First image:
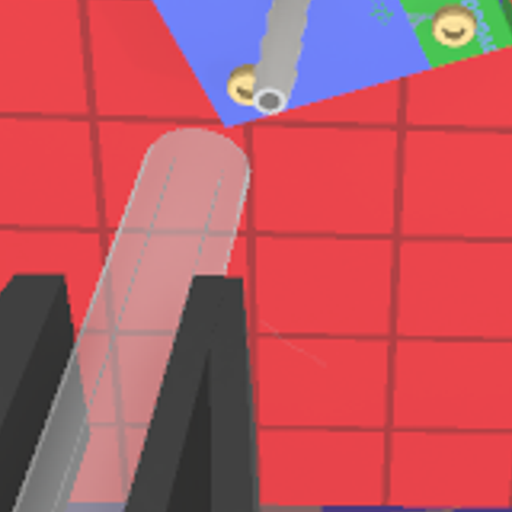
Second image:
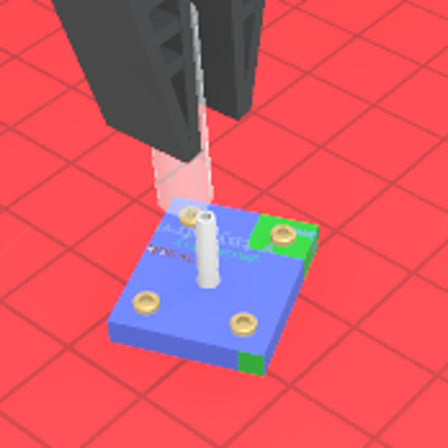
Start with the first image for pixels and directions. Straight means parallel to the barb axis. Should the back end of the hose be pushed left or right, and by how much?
Right, 2°
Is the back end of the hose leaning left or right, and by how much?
Left, 2°
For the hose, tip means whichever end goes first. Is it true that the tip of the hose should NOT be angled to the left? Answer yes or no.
no
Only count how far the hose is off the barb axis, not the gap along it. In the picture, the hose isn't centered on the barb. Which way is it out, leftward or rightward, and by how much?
Leftward, 5.0 mm
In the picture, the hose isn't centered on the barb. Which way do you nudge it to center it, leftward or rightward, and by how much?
Rightward, 5.0 mm
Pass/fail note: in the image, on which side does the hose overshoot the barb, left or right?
Left
